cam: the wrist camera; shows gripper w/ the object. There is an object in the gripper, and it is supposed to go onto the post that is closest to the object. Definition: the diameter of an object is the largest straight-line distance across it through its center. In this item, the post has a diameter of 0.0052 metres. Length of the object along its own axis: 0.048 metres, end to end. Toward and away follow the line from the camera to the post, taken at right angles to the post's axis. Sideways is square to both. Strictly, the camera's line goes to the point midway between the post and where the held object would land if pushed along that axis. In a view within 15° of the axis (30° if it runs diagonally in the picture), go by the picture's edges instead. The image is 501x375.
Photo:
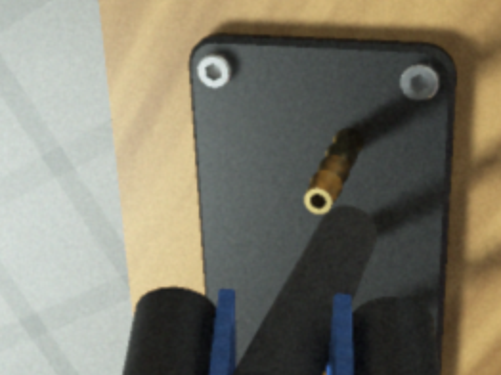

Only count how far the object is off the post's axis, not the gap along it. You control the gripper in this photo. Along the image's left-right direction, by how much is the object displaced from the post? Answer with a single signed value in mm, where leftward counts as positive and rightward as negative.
-5.9 mm
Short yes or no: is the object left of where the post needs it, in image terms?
No
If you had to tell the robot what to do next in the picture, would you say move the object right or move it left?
I'd say move it left.
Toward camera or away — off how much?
2.2 mm away from the camera.
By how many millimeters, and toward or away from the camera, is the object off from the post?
2.2 mm away from the camera.
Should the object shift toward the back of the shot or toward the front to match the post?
Toward the front
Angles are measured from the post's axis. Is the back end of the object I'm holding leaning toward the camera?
Yes.
